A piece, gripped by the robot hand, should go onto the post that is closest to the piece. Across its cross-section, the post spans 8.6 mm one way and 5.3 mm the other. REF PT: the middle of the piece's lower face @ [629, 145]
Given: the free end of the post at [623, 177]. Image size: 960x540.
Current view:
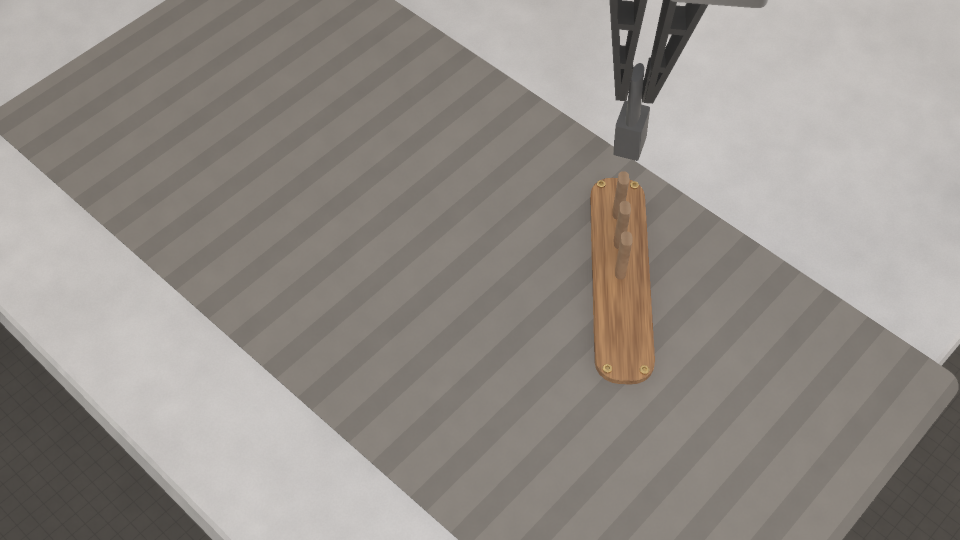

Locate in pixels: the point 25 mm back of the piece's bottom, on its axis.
[633, 113]

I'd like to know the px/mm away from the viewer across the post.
1.6

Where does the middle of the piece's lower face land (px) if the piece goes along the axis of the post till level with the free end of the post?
[623, 181]

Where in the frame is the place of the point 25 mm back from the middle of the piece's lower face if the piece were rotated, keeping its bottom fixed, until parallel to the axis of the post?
[636, 110]

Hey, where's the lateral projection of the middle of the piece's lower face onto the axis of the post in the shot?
[630, 141]

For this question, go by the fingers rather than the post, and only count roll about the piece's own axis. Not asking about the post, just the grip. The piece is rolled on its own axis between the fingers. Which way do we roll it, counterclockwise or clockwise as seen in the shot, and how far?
Counterclockwise, 15°

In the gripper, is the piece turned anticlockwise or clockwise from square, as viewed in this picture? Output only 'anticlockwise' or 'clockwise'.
clockwise

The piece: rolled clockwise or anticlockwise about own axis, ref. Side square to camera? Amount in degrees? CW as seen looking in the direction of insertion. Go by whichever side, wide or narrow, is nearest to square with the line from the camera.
11° clockwise

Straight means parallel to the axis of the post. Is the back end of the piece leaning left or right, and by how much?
Left, 2°

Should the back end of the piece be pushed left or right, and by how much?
Right, 2°

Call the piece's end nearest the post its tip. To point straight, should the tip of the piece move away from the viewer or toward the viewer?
toward

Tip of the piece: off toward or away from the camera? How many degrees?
Away, 5°

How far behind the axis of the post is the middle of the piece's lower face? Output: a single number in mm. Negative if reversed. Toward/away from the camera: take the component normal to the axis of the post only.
-2.5

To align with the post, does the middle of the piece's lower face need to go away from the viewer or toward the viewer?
Away

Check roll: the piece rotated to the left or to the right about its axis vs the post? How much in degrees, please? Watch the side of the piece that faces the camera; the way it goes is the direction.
18° left

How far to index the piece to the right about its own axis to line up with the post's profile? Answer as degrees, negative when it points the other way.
18
